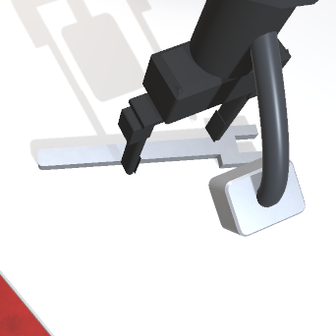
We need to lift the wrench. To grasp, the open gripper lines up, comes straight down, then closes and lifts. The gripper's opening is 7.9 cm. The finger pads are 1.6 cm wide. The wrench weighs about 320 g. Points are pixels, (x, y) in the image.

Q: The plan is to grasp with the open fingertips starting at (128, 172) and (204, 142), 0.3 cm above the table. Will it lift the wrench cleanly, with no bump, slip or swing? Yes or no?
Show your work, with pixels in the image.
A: Way in: a finger hits the wrench at (205, 138).
Answer: No
